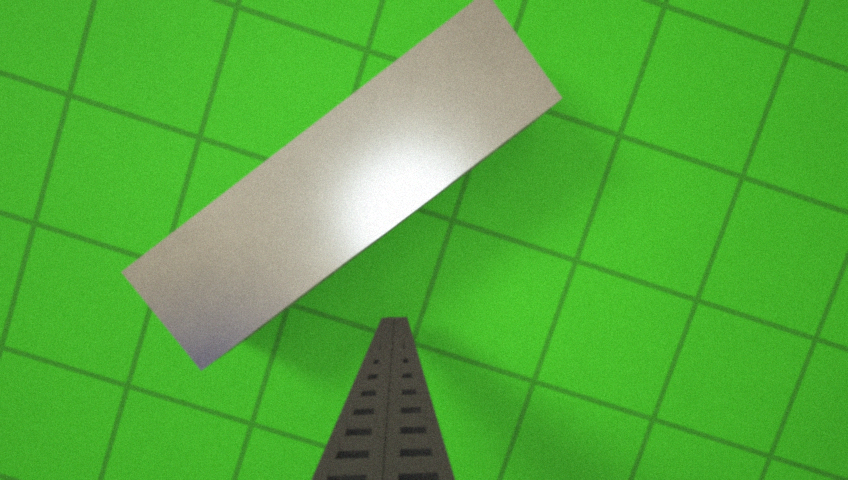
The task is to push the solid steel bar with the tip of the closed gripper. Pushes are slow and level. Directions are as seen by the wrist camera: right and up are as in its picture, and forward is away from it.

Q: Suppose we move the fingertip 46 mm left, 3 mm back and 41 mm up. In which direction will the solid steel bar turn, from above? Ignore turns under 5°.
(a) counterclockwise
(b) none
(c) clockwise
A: c
